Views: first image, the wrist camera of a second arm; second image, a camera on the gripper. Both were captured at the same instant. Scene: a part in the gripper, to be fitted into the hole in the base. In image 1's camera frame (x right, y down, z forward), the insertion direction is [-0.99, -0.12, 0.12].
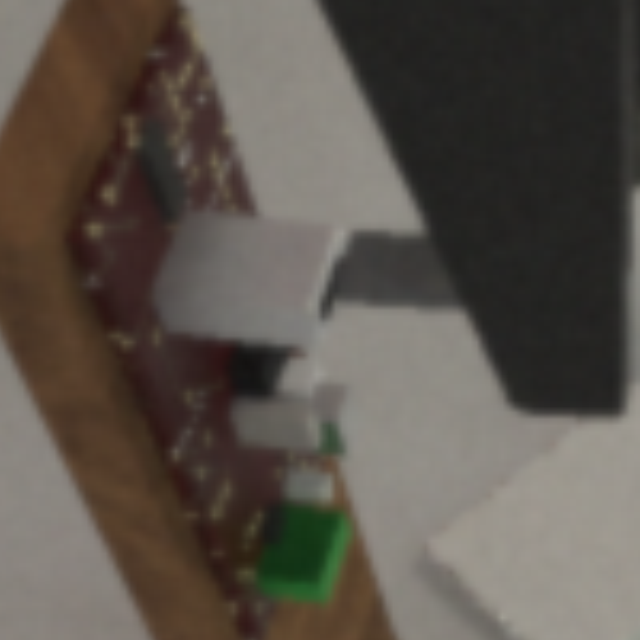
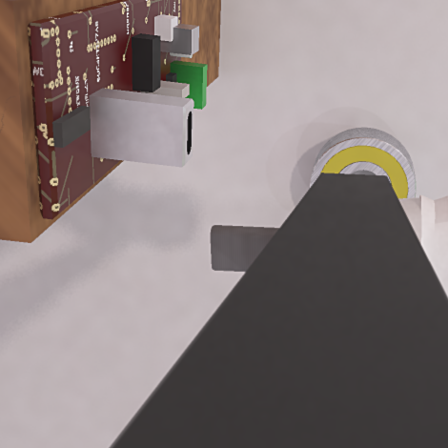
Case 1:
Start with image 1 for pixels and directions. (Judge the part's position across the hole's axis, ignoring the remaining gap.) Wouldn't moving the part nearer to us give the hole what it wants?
No
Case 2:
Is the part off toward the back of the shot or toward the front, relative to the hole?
Toward the front
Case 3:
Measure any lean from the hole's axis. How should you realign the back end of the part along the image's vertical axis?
Tilt it down
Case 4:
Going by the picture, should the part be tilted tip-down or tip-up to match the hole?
tip-up
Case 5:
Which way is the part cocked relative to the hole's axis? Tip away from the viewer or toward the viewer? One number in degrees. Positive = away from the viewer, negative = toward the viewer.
-3
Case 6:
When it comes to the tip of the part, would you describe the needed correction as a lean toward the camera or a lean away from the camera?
Away
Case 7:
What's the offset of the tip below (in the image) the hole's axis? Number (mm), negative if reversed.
-2.2
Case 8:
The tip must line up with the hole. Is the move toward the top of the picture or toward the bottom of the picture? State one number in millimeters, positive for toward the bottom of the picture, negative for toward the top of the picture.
2.2
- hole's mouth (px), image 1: (332, 288)
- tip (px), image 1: (346, 266)
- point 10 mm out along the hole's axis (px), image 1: (430, 300)
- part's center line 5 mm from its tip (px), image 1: (402, 270)
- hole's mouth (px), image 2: (189, 133)
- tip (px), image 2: (212, 247)
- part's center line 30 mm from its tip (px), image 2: (405, 256)
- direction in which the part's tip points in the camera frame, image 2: [-1.00, -0.05, -0.01]
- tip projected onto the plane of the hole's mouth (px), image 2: (156, 241)
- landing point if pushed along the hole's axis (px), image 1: (251, 255)
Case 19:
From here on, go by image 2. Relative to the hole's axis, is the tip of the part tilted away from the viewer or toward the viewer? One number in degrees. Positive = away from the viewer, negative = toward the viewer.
1
